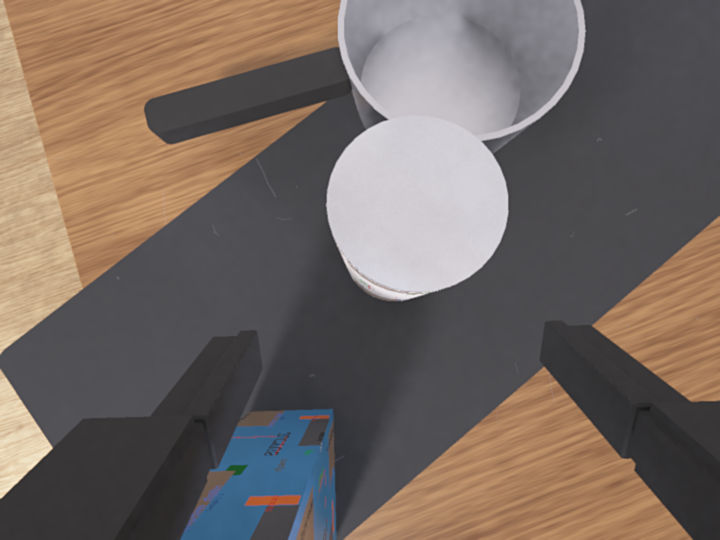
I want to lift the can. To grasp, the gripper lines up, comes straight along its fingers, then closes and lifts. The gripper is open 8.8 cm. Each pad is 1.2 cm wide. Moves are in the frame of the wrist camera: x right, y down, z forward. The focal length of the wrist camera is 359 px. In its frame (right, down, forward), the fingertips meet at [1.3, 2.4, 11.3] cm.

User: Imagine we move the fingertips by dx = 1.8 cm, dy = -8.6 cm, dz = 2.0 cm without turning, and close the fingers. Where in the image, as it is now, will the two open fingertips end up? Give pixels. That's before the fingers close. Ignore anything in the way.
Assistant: [325, 106] and [564, 96]

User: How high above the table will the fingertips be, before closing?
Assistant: 12.4 cm

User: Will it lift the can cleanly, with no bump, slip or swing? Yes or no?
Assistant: No

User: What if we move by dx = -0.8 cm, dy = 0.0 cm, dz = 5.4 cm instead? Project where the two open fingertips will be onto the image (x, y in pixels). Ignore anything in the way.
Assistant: [275, 324] and [464, 318]

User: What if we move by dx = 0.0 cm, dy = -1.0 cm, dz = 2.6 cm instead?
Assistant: [279, 308] and [506, 301]
